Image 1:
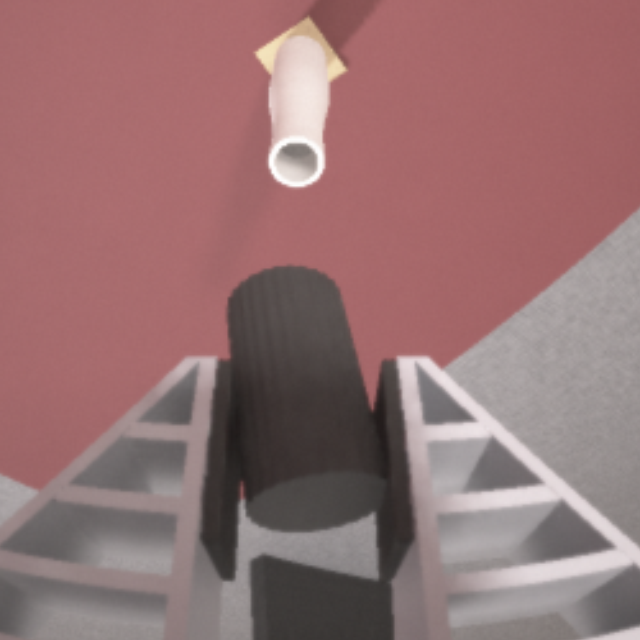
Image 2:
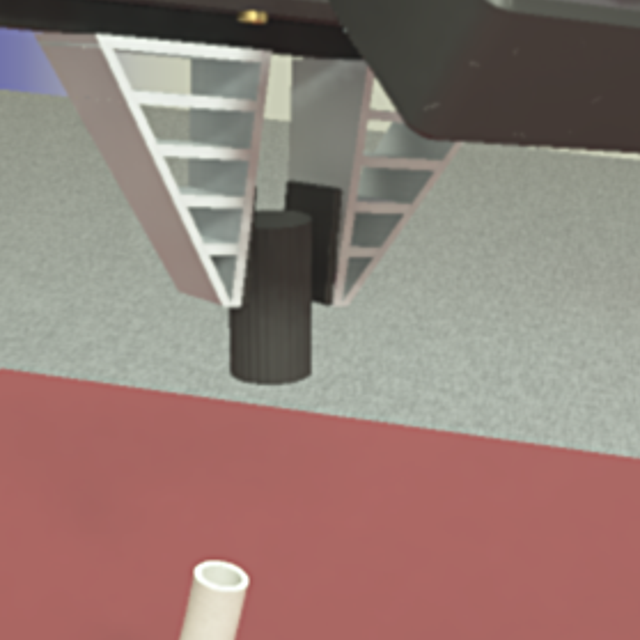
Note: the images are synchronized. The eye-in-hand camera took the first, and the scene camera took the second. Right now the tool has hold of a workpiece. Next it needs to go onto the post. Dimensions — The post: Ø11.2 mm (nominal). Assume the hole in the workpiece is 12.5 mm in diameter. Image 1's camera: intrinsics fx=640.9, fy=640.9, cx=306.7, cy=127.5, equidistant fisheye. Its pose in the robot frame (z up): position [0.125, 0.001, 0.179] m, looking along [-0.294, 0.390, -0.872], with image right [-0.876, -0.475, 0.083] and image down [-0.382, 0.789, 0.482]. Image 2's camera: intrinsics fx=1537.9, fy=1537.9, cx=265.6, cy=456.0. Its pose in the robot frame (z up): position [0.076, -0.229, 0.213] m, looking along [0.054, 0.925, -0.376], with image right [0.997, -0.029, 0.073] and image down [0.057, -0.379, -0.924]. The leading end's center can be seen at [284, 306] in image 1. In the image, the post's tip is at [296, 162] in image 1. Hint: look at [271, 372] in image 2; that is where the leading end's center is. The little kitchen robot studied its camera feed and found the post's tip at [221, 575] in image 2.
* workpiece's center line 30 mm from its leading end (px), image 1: [319, 501]
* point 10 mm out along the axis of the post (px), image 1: [295, 184]
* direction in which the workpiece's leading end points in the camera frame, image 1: [-0.15, -0.53, 0.84]
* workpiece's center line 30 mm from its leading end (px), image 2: [269, 221]
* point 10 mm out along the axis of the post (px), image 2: [231, 534]
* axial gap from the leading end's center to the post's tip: 47 mm
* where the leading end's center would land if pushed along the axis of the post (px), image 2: [225, 574]
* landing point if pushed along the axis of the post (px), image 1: [291, 164]

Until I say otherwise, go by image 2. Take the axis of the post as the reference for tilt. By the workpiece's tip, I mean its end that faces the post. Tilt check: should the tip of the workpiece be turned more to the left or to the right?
left

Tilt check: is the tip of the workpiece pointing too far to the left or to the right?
right

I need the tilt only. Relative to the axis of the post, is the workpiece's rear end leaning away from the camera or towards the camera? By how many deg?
away, 4 deg

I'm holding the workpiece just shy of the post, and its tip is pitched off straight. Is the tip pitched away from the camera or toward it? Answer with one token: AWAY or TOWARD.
TOWARD

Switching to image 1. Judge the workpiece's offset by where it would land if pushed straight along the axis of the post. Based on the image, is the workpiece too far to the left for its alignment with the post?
Yes

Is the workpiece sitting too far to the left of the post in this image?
Yes
